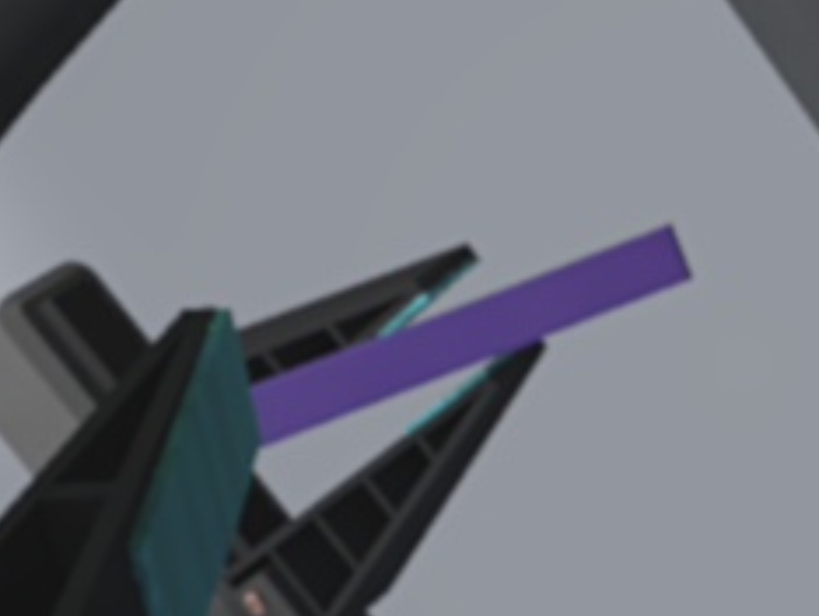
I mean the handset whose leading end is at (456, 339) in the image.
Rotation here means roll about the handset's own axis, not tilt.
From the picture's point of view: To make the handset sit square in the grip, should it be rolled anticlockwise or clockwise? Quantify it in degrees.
Anticlockwise, 16°

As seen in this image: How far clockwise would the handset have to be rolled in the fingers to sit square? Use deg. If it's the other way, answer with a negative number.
-16

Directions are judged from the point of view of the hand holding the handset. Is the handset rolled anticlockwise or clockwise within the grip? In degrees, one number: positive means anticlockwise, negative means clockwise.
16
